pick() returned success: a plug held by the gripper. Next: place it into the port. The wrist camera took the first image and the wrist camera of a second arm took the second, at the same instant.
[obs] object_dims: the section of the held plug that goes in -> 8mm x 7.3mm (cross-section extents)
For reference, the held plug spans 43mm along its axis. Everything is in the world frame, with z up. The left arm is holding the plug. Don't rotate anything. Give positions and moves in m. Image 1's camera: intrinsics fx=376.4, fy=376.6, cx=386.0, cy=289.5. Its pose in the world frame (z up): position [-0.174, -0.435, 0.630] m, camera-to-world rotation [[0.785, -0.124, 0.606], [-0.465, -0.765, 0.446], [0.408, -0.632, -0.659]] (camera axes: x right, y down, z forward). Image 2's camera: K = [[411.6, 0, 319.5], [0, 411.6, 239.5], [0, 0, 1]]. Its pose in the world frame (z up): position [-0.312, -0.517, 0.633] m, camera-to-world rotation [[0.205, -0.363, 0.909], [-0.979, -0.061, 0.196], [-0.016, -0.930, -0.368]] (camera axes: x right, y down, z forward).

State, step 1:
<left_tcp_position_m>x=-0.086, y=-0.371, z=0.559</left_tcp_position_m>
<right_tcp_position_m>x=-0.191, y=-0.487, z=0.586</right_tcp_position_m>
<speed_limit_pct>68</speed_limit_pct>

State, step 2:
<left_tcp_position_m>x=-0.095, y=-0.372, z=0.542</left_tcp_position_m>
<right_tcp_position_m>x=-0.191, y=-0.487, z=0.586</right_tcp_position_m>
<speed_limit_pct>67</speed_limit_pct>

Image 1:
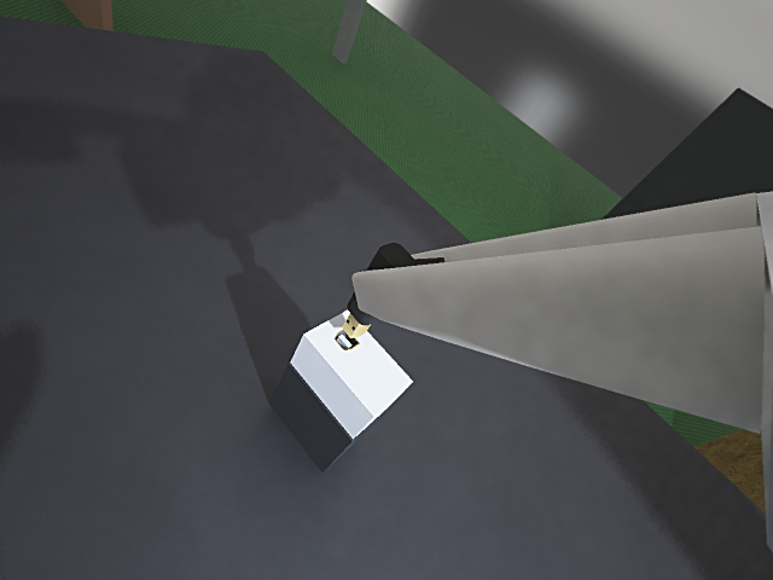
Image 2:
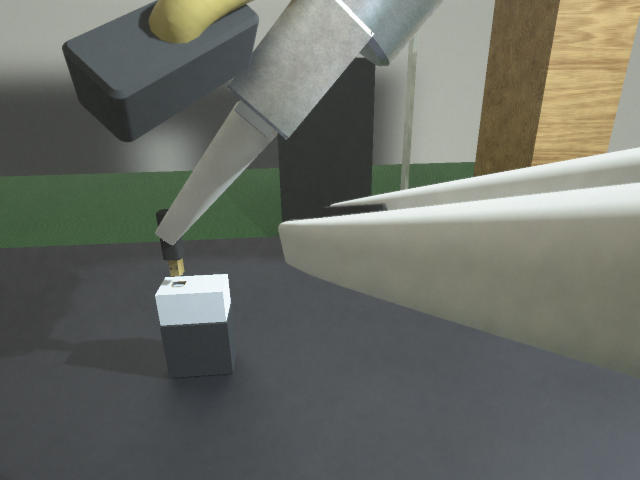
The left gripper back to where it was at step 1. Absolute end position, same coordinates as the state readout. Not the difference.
x=-0.086, y=-0.371, z=0.559

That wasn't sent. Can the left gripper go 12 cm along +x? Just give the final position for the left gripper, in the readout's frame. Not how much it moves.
x=0.025, y=-0.372, z=0.542
